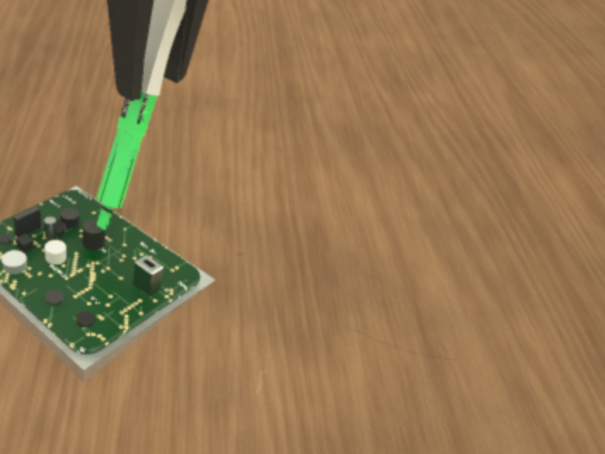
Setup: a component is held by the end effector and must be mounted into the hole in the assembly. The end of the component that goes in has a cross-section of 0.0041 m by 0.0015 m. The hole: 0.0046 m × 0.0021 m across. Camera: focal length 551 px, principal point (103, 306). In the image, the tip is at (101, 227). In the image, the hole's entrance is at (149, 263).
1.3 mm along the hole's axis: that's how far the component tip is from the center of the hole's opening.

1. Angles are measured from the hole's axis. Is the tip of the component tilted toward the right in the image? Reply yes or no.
no
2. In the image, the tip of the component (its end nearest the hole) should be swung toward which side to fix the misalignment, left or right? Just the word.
right
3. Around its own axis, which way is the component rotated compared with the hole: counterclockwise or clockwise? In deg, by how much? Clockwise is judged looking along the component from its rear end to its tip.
Can't tell exactly from this view: somewhere between 11 degrees clockwise and 27 degrees counterclockwise. I'd look again from closer, or from another side.
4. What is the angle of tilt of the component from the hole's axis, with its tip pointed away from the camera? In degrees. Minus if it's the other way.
-18
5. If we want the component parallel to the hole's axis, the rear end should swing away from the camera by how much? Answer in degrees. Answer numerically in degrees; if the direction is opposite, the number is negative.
-18
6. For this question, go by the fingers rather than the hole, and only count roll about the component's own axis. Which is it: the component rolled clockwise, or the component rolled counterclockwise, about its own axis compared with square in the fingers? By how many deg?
Can't tell exactly from this view: somewhere between 9 degrees clockwise and 29 degrees counterclockwise. A closer look or another angle would help.
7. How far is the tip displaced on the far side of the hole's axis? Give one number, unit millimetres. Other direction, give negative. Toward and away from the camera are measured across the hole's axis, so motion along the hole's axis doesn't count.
15
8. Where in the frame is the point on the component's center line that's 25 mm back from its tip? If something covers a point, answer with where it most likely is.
(124, 152)
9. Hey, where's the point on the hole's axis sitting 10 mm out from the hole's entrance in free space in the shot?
(152, 238)
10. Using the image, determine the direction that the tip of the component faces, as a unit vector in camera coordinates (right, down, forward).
[-0.28, 0.84, 0.46]
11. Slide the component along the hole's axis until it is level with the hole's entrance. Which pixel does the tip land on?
(101, 230)
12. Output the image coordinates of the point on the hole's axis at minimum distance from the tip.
(149, 260)
